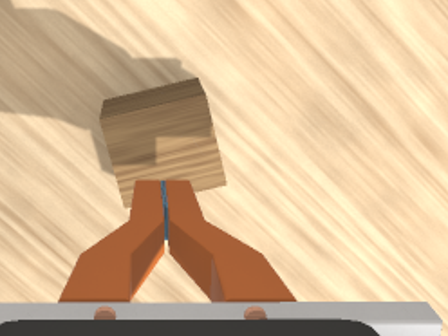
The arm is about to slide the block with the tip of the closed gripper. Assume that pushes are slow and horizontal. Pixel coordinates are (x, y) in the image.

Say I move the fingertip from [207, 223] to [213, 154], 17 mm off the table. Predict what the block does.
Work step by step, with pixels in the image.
In the image, it goes mostly up.
The center of mass is at [162, 140]. Projected to the push's height, it's at [163, 146].
The push's line passes right of the center of mass.
Pushing up, right of the center of mass, turns it counterclockwise.
Answer: It slides, and turns counterclockwise by about 25° (seen from above).
